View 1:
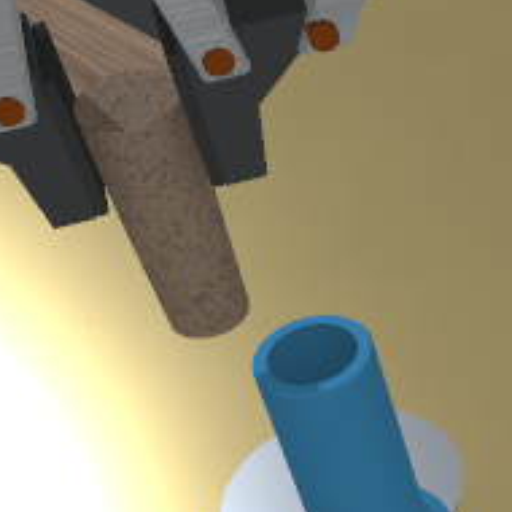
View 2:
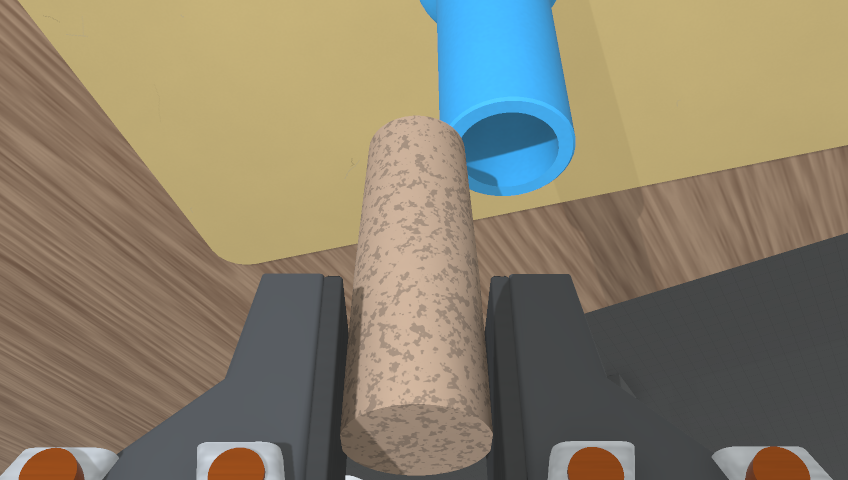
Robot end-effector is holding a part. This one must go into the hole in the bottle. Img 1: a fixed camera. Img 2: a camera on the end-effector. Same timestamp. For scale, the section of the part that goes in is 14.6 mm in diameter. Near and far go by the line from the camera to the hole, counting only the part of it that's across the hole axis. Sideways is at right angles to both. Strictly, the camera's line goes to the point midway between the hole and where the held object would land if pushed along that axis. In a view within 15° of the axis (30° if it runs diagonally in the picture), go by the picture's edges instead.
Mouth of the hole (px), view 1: [312, 353]
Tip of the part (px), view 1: [209, 312]
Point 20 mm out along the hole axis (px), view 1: [280, 262]
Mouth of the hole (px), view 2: [507, 151]
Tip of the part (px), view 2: [416, 152]
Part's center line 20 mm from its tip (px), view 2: [416, 269]
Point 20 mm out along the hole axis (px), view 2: [518, 255]
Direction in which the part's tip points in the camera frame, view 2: [-0.01, -0.76, 0.65]
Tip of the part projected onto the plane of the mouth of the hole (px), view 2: [416, 112]
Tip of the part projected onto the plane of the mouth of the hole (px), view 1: [223, 348]

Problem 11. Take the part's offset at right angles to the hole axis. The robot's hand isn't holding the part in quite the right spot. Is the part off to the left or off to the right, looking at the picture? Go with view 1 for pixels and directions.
It's off to the left.

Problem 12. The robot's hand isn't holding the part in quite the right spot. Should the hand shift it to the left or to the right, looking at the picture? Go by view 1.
It should shift it to the right.

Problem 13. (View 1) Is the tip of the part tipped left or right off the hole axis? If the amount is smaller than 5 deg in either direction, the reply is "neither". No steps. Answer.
neither

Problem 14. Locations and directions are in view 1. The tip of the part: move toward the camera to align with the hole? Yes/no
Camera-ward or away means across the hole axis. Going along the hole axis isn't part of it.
Yes

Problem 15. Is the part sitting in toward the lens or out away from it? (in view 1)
out

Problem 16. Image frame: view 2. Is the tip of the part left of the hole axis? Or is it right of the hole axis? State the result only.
Left
